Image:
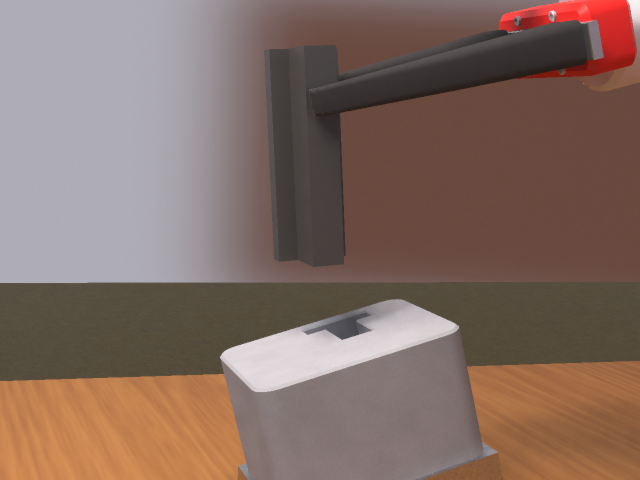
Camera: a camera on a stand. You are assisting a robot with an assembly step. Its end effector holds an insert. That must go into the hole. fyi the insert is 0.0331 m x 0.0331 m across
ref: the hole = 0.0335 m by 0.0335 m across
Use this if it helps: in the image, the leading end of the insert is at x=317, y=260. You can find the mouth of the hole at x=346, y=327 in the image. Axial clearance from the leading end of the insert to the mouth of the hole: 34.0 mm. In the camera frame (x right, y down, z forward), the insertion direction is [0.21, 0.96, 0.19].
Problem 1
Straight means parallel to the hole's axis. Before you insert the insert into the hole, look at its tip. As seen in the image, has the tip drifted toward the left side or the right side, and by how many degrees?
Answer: The left side, 10.1 degrees
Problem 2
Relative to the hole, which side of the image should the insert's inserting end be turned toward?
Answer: Right
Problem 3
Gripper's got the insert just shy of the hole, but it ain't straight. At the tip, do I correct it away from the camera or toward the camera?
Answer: Away
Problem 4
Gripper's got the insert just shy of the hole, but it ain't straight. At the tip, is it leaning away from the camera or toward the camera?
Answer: Toward
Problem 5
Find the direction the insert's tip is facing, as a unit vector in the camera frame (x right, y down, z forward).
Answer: [0.04, 0.99, 0.13]
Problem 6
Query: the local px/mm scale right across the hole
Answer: 2.1
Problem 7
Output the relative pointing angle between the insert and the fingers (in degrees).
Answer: 79.4°
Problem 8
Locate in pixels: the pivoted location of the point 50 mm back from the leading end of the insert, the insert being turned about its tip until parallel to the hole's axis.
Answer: x=294, y=157
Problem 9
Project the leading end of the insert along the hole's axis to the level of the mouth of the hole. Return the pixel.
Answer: x=332, y=329
